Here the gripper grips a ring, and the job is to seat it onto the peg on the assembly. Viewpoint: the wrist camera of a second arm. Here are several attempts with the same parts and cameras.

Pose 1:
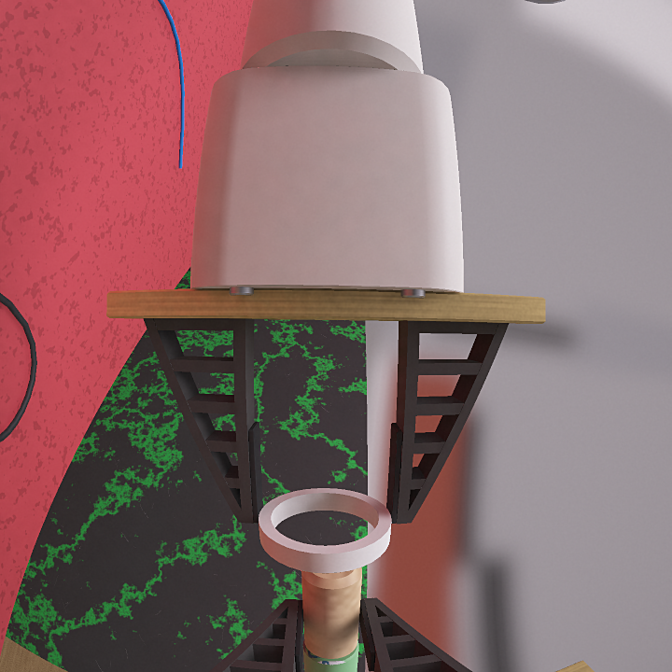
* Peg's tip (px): (331, 565)

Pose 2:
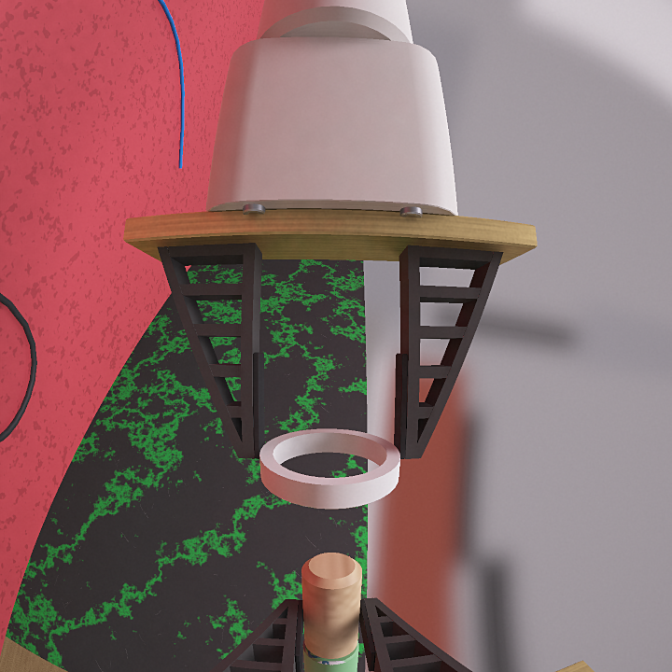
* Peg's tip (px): (331, 565)

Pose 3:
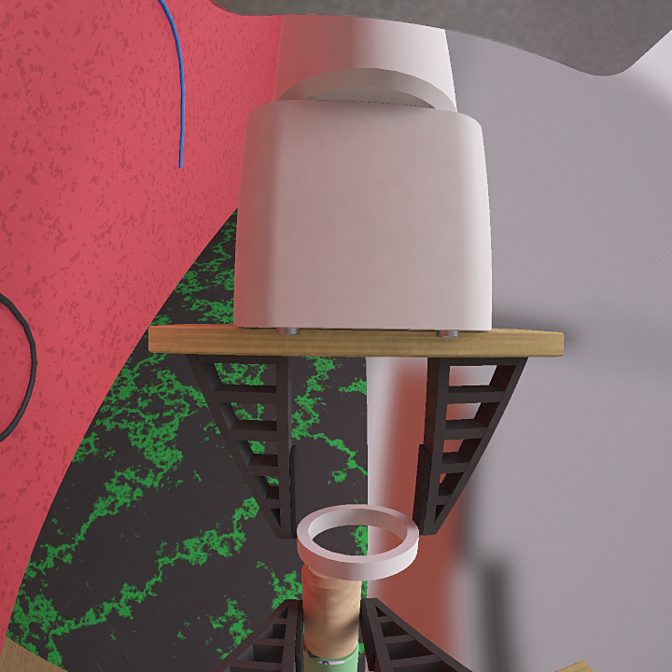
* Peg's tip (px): (331, 565)

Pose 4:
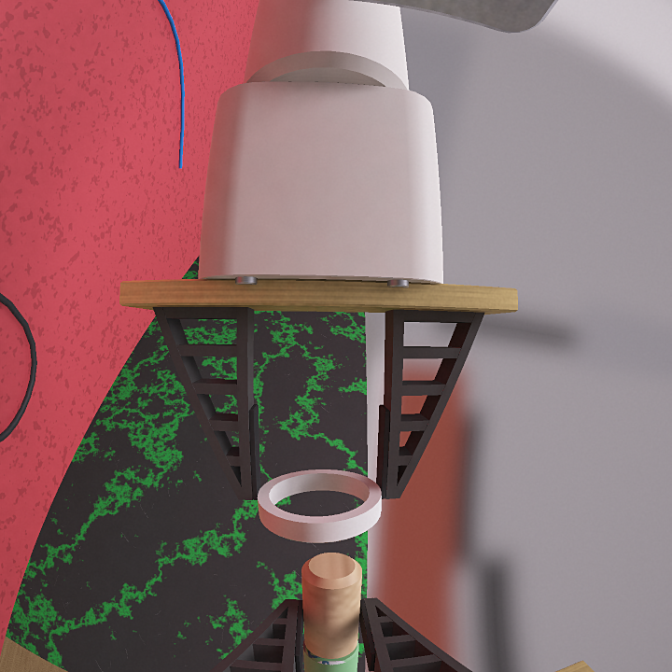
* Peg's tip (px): (331, 565)

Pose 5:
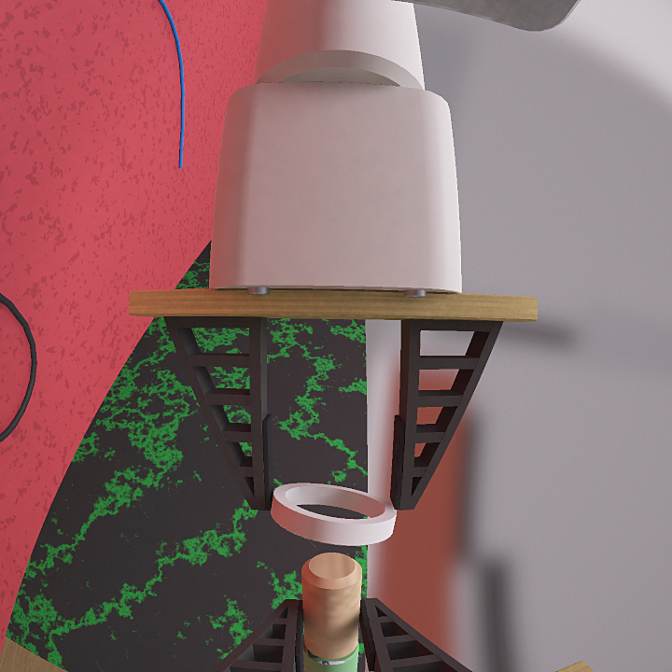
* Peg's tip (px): (331, 565)

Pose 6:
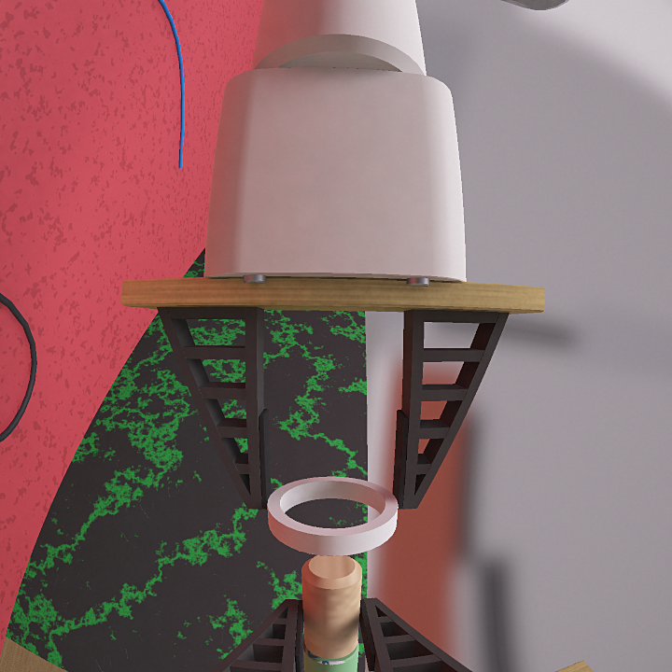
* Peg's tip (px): (331, 565)

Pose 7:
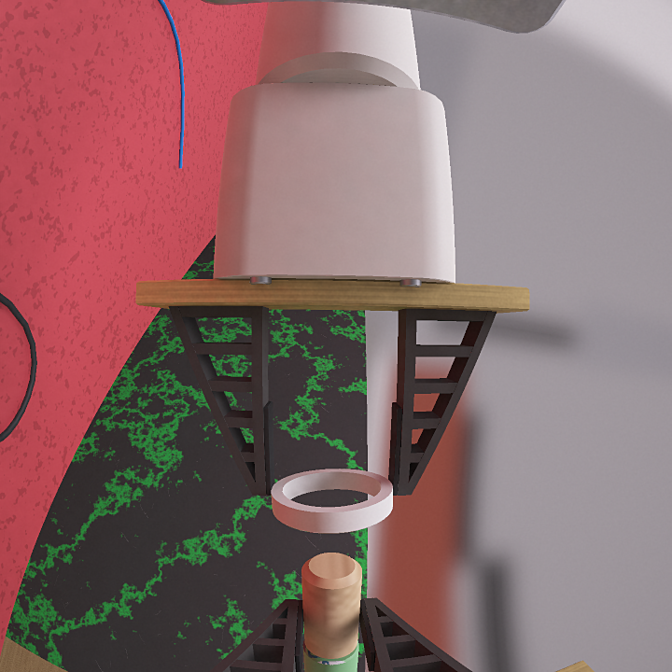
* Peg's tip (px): (331, 565)

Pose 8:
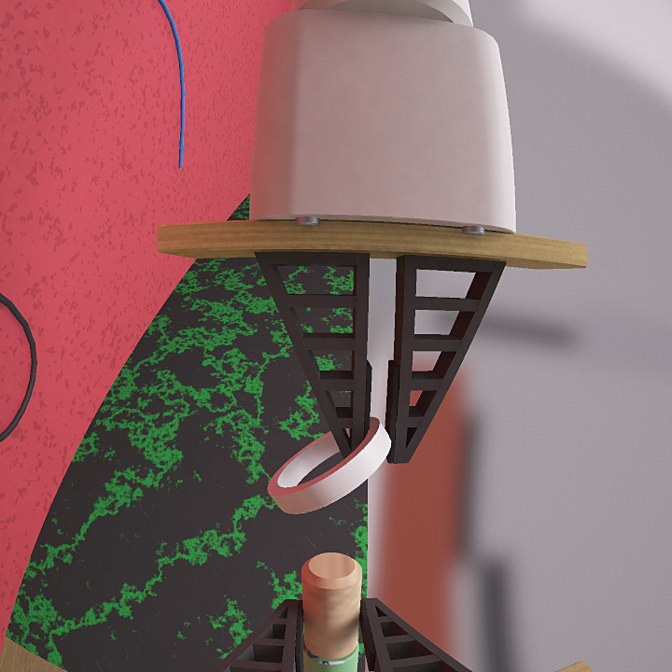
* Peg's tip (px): (331, 565)
